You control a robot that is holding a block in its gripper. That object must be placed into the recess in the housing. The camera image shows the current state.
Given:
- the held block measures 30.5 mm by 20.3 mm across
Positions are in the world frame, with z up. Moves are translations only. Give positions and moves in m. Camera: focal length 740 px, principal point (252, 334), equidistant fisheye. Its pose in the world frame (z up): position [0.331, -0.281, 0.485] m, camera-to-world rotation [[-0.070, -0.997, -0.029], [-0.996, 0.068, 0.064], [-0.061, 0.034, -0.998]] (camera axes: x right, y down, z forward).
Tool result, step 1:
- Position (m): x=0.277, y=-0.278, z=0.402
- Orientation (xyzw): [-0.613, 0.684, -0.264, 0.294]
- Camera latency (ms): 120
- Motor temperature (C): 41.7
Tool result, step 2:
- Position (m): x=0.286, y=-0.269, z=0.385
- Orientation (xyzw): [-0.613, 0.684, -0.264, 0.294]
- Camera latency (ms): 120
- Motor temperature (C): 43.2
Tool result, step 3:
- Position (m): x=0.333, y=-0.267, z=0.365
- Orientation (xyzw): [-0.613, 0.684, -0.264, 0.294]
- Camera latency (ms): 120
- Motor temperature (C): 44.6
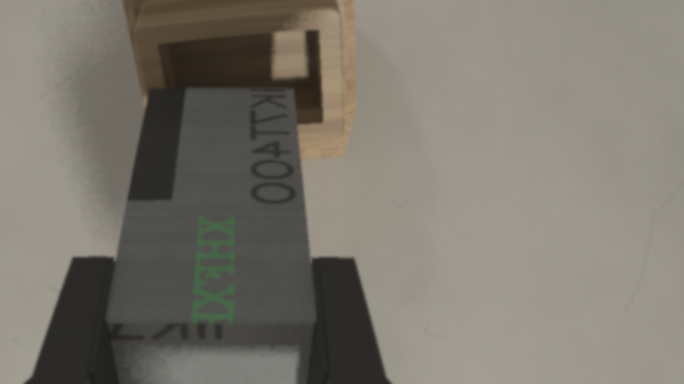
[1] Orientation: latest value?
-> [-0.613, 0.684, -0.264, 0.294]
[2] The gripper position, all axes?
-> x=0.333, y=-0.267, z=0.365
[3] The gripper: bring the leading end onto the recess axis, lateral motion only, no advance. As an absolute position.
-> x=0.339, y=-0.273, z=0.372
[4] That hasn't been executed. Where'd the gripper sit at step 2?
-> x=0.286, y=-0.269, z=0.385
